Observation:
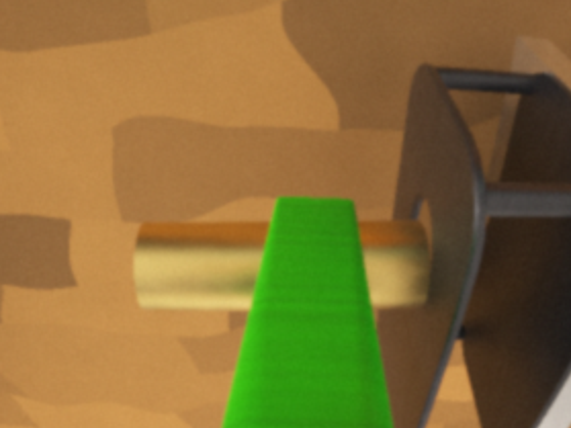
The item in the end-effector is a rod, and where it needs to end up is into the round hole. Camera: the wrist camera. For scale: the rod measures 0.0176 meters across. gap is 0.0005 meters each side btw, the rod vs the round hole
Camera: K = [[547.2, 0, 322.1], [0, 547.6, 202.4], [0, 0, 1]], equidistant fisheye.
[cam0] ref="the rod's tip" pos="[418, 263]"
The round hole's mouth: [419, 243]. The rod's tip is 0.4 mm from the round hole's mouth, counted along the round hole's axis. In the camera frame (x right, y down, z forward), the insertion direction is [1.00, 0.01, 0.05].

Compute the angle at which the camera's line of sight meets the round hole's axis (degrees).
77 degrees
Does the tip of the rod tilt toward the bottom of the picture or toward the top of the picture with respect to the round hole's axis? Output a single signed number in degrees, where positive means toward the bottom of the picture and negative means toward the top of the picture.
-1
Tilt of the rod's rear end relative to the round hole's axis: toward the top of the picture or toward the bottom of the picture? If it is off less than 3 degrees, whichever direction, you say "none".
none
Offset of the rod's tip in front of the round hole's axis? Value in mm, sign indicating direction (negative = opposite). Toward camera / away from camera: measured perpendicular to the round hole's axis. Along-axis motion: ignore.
0.9
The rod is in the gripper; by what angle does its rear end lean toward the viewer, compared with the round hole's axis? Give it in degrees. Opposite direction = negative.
1
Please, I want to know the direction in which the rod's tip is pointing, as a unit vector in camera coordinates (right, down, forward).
[1.00, -0.01, 0.08]
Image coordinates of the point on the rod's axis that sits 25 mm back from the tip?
[293, 266]
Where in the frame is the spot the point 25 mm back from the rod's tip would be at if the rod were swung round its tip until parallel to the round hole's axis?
[293, 263]
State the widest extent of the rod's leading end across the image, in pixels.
87 px
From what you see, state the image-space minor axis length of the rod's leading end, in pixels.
22 px
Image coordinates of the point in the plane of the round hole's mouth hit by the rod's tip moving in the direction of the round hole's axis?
[420, 263]
